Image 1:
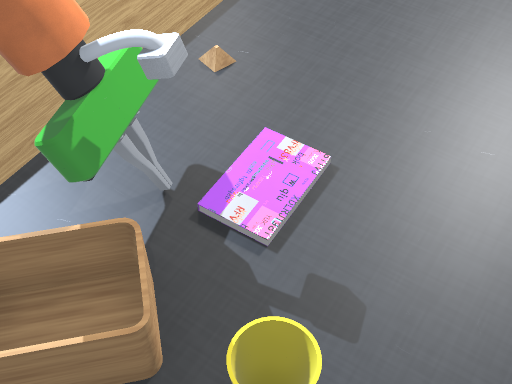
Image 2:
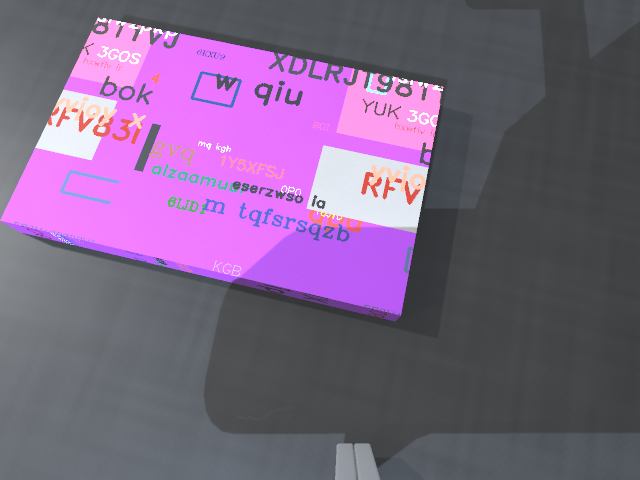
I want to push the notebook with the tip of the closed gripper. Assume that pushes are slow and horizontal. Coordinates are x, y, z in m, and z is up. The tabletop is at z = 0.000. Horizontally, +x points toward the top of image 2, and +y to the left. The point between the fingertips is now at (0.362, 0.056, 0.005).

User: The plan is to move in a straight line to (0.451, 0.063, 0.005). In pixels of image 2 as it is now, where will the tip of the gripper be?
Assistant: (328, 172)

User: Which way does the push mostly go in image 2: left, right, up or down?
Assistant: up

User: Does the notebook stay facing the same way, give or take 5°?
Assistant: No.
